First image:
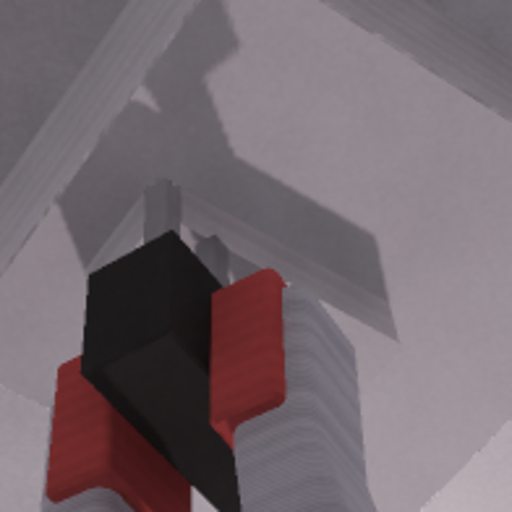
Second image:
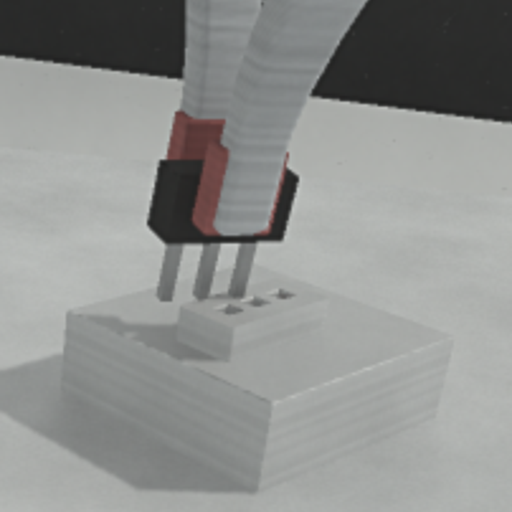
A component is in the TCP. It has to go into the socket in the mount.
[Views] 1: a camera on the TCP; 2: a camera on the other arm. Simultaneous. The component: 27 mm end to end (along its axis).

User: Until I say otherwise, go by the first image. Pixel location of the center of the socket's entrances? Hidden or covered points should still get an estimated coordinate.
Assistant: (246, 331)

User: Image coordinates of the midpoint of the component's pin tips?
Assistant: (211, 247)

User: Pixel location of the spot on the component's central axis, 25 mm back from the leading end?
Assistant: (211, 429)

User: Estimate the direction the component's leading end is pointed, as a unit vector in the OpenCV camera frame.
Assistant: [0.00, -0.69, 0.72]

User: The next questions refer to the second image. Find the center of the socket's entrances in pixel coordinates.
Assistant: (255, 301)

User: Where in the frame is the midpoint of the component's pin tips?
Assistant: (200, 297)

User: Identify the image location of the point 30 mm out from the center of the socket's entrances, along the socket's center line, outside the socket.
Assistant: (279, 150)

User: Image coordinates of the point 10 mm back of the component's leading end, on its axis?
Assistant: (210, 250)

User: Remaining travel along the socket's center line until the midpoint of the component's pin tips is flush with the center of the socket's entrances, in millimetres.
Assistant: 0.6 mm

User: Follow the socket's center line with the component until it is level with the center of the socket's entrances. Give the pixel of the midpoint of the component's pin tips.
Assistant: (199, 299)

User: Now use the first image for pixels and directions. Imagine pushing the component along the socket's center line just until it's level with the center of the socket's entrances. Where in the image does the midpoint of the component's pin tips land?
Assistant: (211, 244)

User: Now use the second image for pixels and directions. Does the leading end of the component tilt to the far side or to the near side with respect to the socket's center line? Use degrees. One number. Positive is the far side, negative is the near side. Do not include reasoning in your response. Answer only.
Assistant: 5

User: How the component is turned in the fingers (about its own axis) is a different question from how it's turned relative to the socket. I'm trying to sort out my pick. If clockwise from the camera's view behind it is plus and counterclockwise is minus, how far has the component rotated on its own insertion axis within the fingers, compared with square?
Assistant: -3°

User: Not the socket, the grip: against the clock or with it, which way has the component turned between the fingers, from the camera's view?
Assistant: against

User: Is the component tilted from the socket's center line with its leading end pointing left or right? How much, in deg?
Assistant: Left, 5°

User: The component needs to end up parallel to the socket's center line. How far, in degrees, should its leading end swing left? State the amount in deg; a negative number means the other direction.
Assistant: -5

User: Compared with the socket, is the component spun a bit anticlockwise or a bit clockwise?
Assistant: clockwise

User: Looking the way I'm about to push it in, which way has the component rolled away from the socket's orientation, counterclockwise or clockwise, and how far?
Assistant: Clockwise, 21°.

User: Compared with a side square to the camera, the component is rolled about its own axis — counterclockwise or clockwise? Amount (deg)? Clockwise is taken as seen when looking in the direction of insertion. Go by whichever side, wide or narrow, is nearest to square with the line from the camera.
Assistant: Counterclockwise, 31°

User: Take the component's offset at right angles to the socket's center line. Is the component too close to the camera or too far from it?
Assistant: Too close

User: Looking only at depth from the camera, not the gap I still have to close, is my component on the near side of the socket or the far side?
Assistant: It's on the near side.
